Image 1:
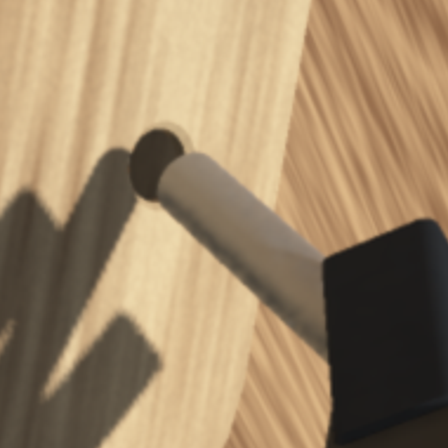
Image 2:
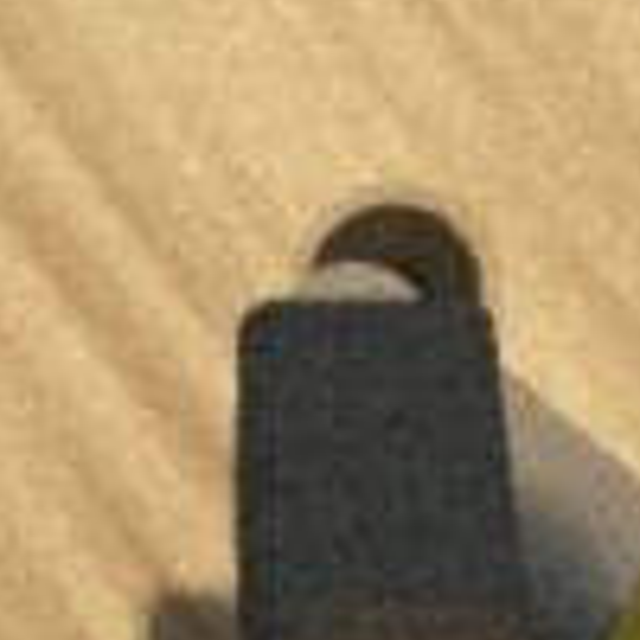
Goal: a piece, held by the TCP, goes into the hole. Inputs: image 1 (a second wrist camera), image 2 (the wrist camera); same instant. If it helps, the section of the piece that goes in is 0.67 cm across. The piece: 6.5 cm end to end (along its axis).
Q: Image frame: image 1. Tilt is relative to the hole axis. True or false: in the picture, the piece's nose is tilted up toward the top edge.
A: True
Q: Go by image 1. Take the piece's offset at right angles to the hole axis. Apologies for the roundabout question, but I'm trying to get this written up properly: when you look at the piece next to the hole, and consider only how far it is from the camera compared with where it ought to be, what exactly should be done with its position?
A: Move it farther from the camera
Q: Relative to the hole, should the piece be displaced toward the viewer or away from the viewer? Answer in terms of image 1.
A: Away from the viewer
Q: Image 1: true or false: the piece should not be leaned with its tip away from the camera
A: true
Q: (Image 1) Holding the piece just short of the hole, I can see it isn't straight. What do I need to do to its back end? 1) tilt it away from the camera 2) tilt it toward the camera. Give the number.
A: 1
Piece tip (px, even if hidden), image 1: (184, 180)
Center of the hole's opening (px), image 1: (162, 166)
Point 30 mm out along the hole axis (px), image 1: (381, 201)
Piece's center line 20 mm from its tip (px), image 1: (296, 282)
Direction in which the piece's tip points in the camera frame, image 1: [-0.50, -0.48, 0.72]
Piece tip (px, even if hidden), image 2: (344, 340)
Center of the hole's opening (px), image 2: (397, 286)
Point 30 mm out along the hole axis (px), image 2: (461, 164)
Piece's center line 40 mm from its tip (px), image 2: (618, 596)
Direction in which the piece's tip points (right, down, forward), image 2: [-0.16, -0.18, 0.97]
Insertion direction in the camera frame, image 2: [0.00, 0.16, 0.99]
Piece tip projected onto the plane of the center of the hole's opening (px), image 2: (331, 367)
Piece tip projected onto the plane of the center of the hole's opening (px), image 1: (128, 171)
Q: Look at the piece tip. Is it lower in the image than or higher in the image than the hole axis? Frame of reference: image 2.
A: Lower
